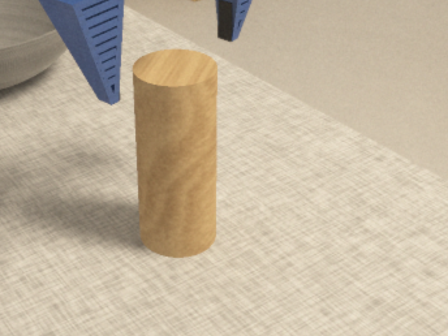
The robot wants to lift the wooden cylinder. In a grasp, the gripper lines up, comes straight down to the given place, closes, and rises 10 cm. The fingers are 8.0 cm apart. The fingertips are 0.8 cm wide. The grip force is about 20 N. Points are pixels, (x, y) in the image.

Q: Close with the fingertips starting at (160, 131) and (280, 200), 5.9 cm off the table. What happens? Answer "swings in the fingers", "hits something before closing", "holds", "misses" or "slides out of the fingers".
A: hits something before closing
